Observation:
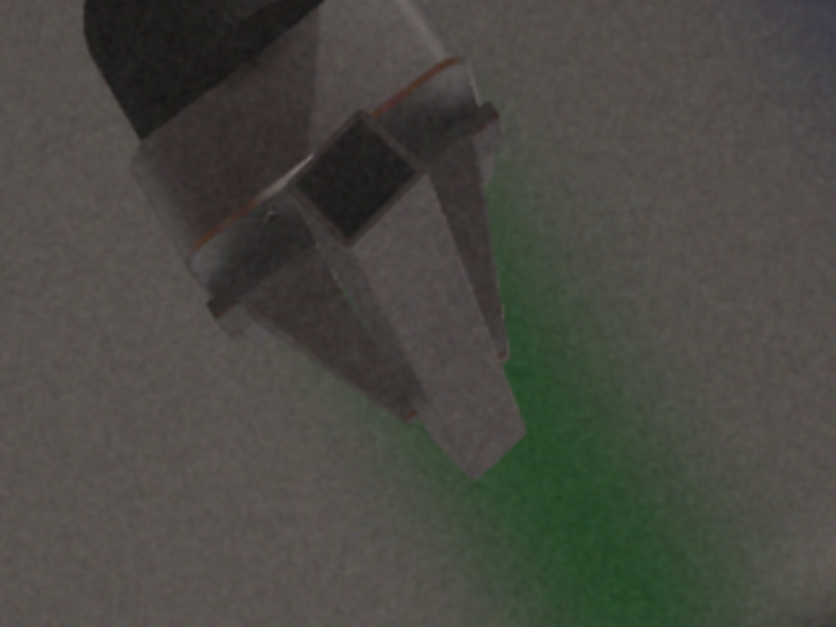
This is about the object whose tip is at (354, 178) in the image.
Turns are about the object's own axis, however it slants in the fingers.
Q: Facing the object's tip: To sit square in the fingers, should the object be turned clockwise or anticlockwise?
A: Clockwise

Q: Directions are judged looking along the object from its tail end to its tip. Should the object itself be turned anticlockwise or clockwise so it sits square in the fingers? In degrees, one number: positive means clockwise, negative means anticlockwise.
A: -11

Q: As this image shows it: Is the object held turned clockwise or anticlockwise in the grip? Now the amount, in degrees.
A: Anticlockwise, 11 degrees

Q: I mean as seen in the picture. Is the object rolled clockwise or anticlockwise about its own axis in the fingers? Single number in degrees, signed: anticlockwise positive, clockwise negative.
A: 11
